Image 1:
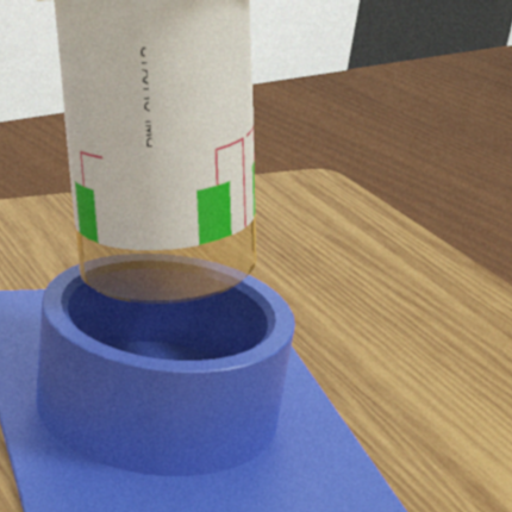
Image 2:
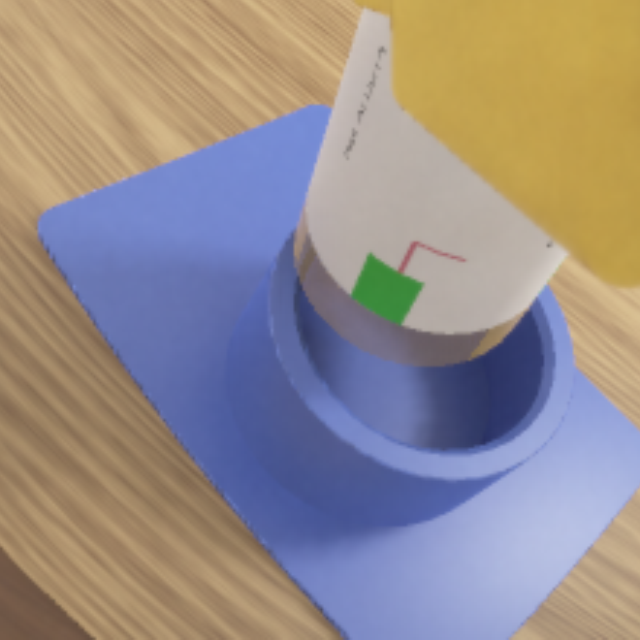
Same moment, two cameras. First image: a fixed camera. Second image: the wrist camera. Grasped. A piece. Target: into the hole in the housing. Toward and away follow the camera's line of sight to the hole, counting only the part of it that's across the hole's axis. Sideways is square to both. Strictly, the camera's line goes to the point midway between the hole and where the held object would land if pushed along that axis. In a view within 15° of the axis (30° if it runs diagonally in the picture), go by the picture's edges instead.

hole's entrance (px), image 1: [168, 306]
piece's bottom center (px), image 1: [167, 269]
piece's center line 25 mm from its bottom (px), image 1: [163, 191]
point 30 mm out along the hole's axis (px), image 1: [178, 213]
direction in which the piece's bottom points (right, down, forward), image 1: [0.10, 0.89, 0.44]
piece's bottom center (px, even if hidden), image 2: [411, 263]
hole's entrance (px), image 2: [431, 324]
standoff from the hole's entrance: 5.9 mm
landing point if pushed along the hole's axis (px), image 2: [401, 276]
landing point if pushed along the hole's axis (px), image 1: [165, 286]
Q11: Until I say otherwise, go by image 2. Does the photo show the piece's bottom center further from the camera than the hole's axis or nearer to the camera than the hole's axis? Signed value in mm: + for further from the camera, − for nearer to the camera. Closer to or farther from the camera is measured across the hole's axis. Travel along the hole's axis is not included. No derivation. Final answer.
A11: 5.2
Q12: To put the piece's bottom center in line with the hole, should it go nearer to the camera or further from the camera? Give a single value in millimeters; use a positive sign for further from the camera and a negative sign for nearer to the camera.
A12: -5.2
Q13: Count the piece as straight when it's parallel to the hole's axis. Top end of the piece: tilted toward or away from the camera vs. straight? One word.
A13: toward
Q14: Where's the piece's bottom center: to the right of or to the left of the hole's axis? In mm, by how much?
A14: 12.2 mm left
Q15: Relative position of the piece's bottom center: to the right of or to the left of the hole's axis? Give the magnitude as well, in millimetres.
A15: 12.2 mm left
